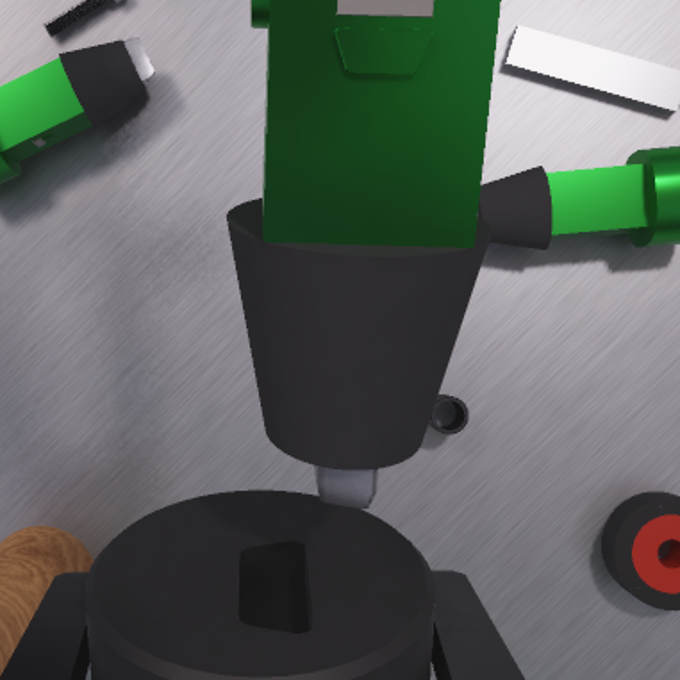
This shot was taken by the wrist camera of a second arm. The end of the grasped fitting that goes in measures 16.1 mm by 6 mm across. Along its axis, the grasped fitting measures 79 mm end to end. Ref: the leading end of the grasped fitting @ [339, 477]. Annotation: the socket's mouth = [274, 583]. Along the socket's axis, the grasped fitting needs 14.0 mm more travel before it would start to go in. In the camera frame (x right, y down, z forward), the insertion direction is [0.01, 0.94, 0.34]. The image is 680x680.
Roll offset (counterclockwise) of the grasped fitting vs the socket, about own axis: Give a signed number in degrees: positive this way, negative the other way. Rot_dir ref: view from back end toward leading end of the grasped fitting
0
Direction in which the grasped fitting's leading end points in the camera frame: [-0.02, 0.94, 0.34]
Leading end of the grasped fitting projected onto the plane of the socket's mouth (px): [337, 589]

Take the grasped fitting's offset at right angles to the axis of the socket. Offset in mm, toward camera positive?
0.8 mm

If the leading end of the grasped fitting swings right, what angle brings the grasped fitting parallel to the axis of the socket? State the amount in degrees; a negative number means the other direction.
2

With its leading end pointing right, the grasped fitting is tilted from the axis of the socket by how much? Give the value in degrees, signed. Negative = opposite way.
-2
